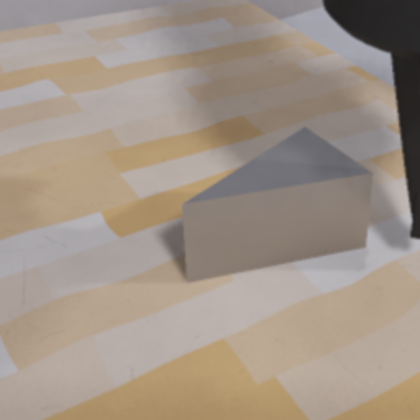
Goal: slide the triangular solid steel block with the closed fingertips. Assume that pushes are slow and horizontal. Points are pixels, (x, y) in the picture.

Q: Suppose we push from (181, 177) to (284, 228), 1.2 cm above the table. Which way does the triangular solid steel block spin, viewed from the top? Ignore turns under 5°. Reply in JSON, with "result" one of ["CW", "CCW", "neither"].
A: {"result": "CCW"}

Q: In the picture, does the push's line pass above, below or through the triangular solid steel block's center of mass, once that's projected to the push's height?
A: Below it

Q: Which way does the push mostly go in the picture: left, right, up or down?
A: right
